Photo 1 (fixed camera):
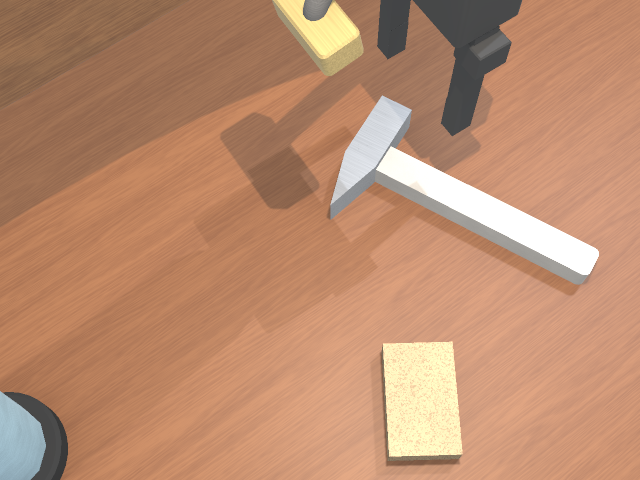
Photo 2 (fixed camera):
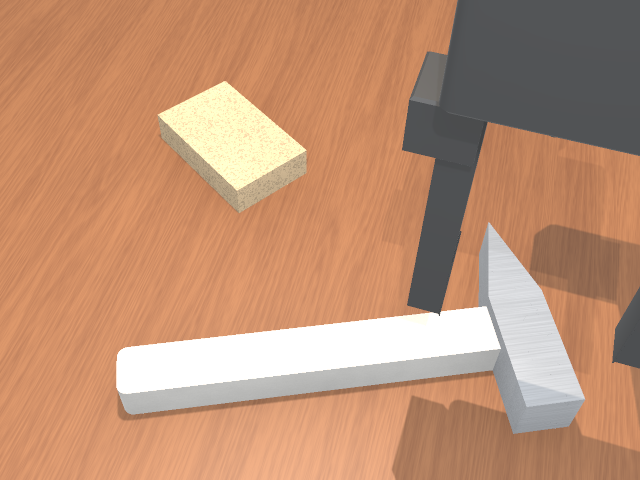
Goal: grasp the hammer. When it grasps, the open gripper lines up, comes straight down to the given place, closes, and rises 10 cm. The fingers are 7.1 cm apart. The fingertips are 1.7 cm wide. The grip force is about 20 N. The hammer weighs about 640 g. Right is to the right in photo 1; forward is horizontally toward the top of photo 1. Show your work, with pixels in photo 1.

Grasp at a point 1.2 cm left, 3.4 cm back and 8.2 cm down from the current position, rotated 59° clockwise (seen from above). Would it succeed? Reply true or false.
Open fingertips: [385, 207] and [418, 140]
Their height above the table: 0.5 cm
Way in: clear.
The fingers overlap it by 1.6 cm from their tips.
Width at the pads: 2.6 cm
Once gripped, the pads press on it head-on.
Weight: about 640 g
Center of mass: [381, 157], 2.2 cm horizontally from the middle of where it's gripped
The pads can hold that.
Answer: true
